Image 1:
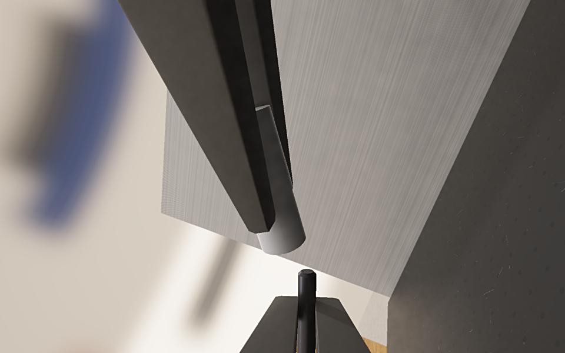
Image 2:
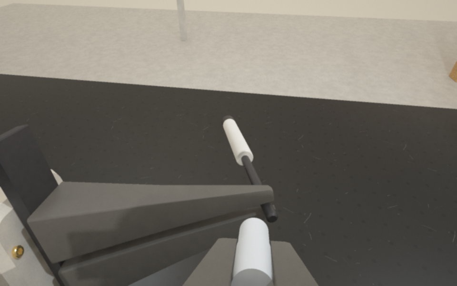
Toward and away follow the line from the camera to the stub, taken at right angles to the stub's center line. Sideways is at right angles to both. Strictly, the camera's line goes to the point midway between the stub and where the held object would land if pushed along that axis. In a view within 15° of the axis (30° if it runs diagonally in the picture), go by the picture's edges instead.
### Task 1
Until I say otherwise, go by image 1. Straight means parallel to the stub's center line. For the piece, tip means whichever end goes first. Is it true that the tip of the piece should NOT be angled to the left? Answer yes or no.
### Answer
no
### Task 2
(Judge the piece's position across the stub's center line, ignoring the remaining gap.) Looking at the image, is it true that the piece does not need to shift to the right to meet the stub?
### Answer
No
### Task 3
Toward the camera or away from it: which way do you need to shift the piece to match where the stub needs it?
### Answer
Away
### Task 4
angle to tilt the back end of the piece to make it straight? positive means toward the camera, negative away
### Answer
-11°
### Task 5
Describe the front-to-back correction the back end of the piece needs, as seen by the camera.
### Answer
Leaning away from the camera
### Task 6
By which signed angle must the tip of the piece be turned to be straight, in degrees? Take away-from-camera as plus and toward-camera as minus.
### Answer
-11°
